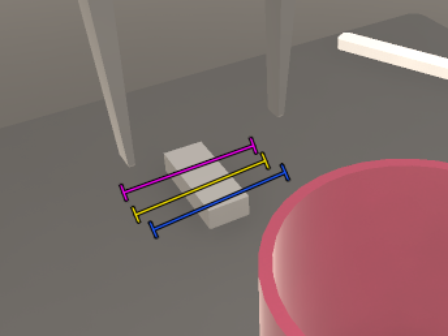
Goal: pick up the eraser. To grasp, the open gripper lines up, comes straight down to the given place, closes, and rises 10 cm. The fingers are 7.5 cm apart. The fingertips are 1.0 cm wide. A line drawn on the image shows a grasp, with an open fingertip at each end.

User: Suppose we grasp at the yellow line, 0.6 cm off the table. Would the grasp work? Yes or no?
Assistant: Yes
